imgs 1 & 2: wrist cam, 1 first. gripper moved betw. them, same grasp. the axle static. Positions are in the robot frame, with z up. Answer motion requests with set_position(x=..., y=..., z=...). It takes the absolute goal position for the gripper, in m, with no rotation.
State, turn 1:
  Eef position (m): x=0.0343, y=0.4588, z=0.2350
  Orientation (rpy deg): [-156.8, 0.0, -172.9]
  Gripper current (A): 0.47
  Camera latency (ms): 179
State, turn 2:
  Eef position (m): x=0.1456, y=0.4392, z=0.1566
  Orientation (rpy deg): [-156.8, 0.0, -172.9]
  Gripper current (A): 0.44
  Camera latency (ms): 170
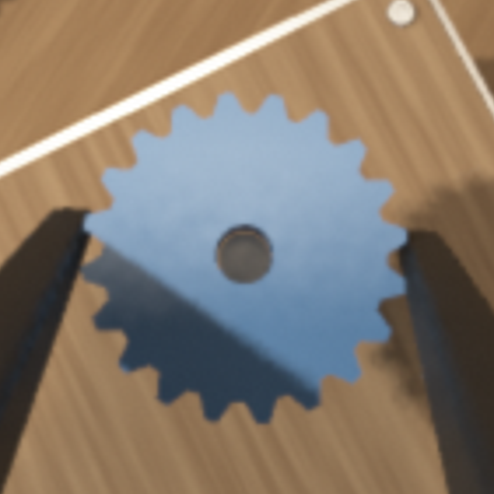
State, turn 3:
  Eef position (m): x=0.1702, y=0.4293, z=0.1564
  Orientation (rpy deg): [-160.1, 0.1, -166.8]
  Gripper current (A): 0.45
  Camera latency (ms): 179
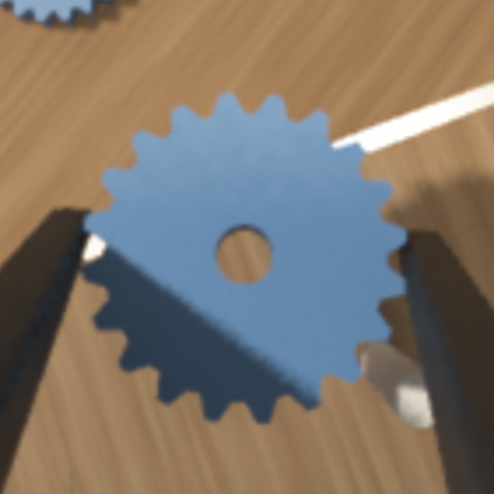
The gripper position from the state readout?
x=0.1702, y=0.4293, z=0.1564
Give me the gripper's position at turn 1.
x=0.0343, y=0.4588, z=0.2350
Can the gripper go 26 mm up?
set_position(x=0.1702, y=0.4293, z=0.1824)
